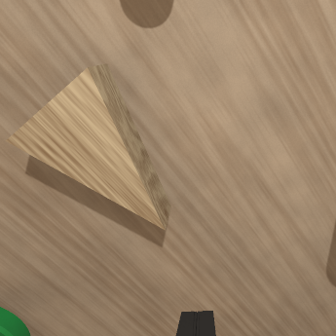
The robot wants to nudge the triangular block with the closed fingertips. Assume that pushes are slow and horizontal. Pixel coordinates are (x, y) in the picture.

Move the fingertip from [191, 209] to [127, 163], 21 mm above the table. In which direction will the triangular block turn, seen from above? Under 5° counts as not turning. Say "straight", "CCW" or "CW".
CW
